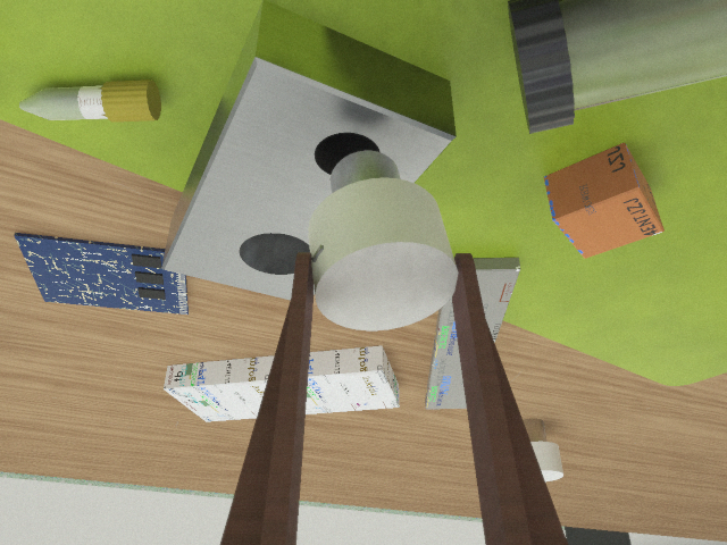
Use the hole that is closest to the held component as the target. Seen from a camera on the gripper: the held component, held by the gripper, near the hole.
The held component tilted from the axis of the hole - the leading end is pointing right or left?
left
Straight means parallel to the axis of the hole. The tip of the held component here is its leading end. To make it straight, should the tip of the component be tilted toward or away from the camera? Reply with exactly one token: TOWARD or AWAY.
TOWARD
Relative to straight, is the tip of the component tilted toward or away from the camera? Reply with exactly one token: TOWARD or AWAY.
AWAY
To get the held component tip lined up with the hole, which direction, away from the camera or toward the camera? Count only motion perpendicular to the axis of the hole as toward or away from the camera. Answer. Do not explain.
away
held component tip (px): x=364, y=176
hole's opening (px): x=347, y=156
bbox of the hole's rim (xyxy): [314, 132, 380, 178]
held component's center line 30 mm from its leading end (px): x=381, y=260
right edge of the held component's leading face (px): x=396, y=173
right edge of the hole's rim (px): x=380, y=156
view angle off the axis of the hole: 47°
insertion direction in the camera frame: [0.00, -0.85, 0.53]
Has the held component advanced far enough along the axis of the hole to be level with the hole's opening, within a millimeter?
no
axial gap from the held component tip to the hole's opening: 12 mm
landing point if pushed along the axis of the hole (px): x=363, y=143
